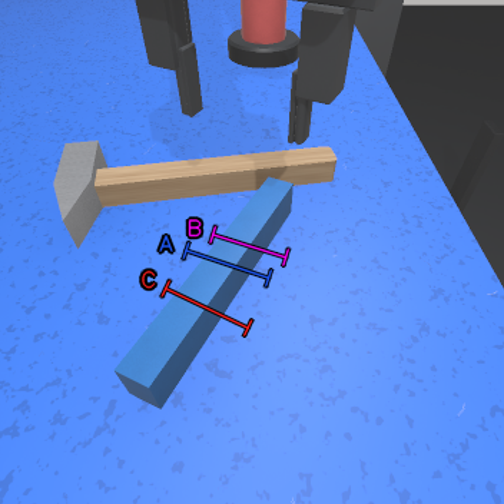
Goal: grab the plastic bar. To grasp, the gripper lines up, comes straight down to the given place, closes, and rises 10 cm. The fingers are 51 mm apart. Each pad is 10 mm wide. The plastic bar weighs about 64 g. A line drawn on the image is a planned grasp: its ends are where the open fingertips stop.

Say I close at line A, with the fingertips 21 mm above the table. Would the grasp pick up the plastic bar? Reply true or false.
true
